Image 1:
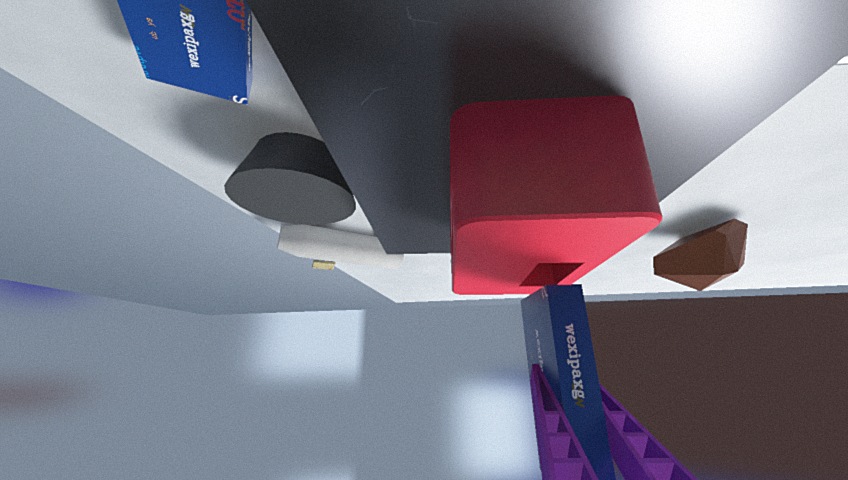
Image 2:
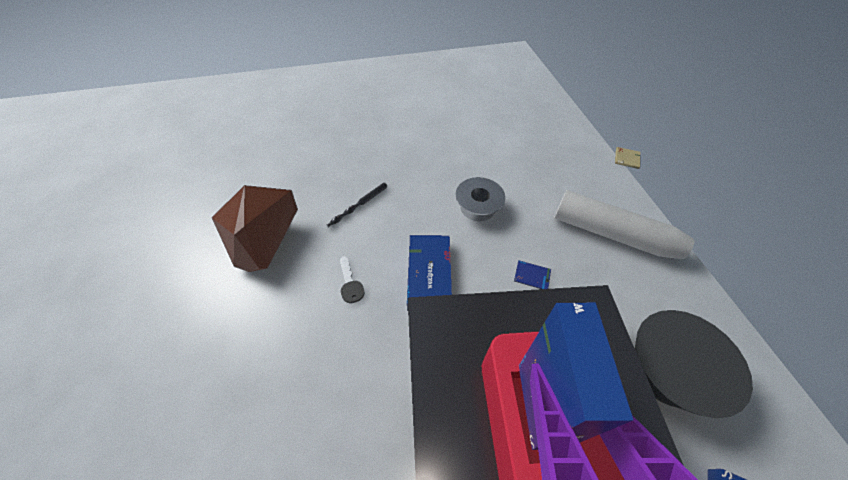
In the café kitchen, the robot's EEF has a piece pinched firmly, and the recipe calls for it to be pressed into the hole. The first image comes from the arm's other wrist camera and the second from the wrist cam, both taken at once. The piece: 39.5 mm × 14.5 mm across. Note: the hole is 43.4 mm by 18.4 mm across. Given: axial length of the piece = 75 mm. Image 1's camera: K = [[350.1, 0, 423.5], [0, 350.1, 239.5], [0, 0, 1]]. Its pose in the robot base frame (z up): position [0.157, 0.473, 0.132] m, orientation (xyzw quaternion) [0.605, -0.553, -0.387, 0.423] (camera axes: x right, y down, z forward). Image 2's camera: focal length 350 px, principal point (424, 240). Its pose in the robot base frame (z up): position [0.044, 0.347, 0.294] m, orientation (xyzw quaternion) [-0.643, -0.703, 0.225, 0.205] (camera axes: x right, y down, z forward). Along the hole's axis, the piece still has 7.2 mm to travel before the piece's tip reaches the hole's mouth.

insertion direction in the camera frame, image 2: [0.00, 0.58, 0.81]
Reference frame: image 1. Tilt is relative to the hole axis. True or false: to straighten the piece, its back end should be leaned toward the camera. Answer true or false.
true
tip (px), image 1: (547, 293)
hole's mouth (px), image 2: (536, 413)
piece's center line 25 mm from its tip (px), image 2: (552, 392)
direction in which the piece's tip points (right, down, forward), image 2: [0.03, 0.60, 0.80]
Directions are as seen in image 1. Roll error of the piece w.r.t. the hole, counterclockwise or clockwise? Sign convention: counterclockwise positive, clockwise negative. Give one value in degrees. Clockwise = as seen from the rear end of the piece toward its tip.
-3.9
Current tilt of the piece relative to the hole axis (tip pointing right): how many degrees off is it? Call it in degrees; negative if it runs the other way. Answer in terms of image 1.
-1.0
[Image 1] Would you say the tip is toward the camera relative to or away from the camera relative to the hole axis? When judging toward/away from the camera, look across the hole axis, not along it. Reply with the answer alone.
away
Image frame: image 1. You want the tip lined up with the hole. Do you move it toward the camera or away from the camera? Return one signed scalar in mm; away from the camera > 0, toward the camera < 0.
-2.7
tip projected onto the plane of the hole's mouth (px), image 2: (535, 407)
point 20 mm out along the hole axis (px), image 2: (547, 406)
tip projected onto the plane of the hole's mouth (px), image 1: (545, 277)
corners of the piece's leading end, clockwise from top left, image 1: (520, 300), (545, 284), (581, 283), (548, 299)
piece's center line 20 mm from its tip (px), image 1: (553, 338)
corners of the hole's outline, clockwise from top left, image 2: (510, 371), (543, 369), (566, 461), (529, 464)
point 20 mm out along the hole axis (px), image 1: (553, 320)
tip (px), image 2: (539, 404)
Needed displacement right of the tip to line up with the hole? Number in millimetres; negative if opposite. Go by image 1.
0.9
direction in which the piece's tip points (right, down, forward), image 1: [-0.03, -0.95, 0.32]
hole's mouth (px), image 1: (547, 276)
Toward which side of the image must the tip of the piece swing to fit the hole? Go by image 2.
Left
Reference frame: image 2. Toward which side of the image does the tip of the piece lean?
Right
